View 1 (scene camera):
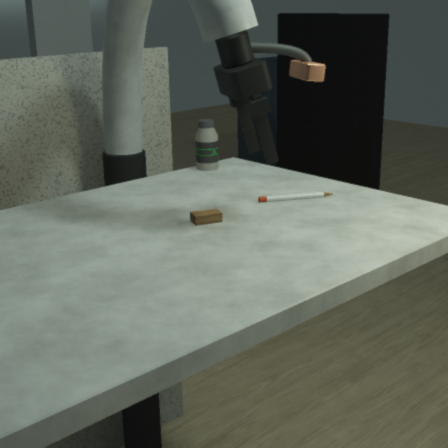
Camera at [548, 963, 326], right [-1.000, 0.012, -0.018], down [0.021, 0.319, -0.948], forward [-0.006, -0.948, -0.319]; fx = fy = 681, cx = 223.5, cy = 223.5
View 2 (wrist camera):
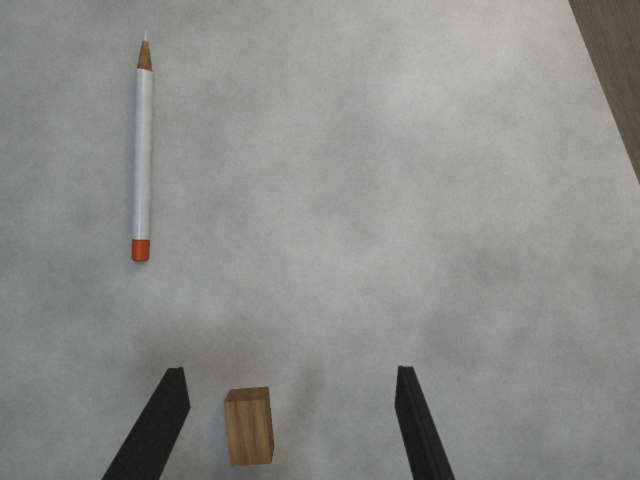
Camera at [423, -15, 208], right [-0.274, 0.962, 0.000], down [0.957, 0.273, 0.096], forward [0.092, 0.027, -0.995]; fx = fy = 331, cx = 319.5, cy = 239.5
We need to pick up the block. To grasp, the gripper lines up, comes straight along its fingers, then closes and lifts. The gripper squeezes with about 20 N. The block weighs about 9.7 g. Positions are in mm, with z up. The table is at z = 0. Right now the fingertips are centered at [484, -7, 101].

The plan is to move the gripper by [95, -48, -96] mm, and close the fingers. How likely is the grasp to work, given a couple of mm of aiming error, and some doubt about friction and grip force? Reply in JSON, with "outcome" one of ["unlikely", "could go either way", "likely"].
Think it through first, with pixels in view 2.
Open fingertips: [140, 422] and [249, 421]
Their height above the table: 5 mm
Way in: a finger hits the block at [247, 448].
Answer: {"outcome": "unlikely"}

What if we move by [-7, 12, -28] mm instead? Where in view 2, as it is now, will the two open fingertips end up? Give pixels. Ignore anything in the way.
[245, 344] and [413, 343]

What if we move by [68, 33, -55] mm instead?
[258, 464] and [393, 463]
